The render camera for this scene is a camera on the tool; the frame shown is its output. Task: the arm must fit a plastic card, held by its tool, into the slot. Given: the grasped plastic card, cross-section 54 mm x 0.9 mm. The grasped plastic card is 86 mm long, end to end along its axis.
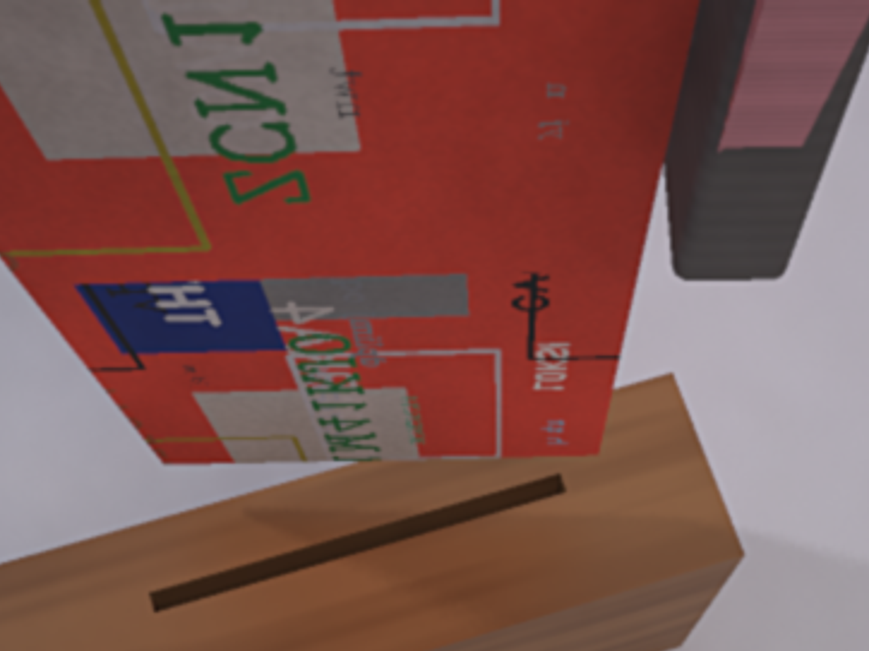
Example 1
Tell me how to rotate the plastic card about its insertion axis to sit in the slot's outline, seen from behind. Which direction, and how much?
Counterclockwise, 17 degrees
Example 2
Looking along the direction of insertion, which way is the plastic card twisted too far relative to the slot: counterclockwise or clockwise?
clockwise
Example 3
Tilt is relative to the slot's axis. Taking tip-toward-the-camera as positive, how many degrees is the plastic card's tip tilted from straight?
-4 degrees
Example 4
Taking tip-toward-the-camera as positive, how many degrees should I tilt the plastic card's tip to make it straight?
4 degrees
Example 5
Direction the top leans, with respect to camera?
Toward the camera.
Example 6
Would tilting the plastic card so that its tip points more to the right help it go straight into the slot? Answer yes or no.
no
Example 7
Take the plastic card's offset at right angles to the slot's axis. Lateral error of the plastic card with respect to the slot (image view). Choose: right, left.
Right
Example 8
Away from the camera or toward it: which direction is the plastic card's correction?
Toward the camera.
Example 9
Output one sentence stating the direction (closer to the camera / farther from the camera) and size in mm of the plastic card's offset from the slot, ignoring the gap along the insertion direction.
The plastic card is 7.0 mm farther from the camera.
